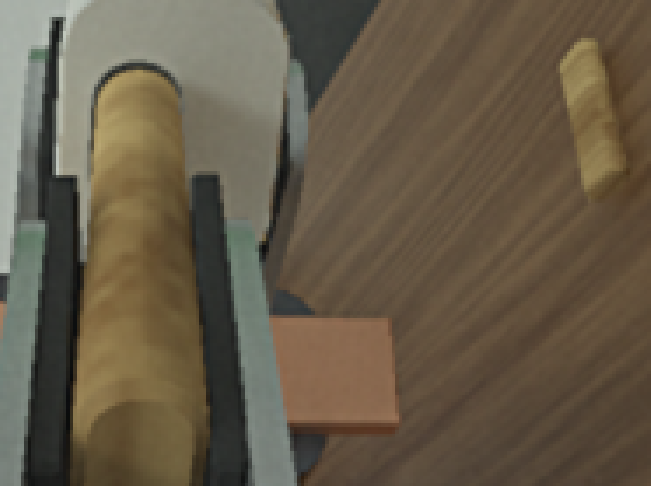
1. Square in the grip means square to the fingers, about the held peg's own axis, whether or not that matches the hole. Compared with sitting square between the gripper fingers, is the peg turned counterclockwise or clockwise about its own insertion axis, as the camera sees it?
Clockwise
